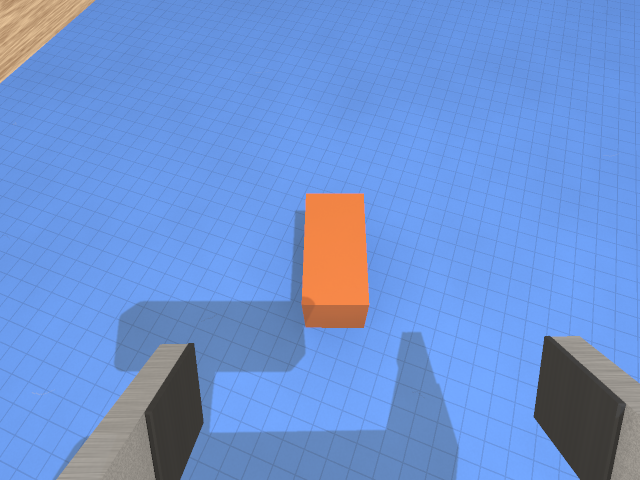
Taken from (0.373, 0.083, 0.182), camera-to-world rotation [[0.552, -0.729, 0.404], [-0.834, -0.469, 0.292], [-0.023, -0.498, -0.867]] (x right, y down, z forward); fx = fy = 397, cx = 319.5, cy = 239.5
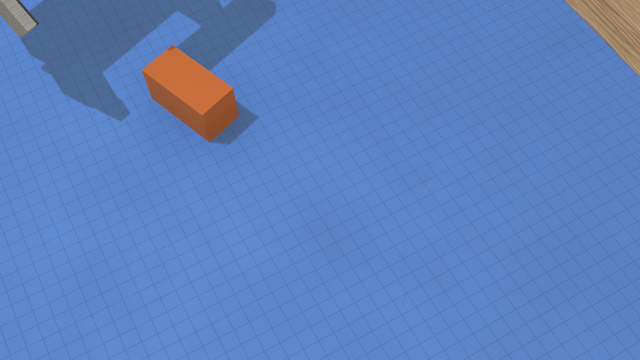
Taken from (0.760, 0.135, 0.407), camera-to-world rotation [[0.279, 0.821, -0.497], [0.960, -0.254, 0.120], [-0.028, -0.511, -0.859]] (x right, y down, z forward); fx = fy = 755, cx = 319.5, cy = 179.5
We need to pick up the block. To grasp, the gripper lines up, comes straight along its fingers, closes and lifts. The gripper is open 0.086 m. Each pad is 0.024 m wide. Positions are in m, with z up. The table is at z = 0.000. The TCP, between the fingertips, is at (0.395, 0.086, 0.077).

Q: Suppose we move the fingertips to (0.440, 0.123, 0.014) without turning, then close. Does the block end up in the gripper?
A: Yes.

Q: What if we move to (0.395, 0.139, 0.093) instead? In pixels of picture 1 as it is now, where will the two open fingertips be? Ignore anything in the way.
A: (26, 252) and (359, 244)

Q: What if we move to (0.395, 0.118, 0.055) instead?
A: (144, 338) and (408, 333)

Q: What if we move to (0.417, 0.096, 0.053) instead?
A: (242, 322) and (499, 316)

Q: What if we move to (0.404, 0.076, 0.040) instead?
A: (270, 396) and (527, 392)
